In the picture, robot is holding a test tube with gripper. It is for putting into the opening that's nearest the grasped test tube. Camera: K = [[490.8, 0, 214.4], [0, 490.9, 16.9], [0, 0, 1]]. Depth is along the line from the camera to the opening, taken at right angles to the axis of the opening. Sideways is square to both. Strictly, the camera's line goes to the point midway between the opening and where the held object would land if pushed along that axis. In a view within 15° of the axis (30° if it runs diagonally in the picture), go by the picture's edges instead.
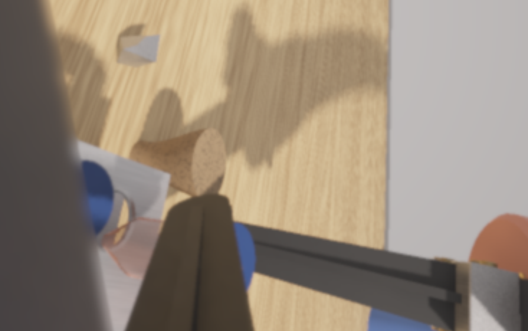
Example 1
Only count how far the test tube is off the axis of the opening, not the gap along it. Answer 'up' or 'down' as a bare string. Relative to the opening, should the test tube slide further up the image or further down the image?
up

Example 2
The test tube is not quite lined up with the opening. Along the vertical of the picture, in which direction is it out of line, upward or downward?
Downward

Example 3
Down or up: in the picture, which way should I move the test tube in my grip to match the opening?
up

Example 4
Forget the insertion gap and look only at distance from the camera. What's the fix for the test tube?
Move it away from the camera.
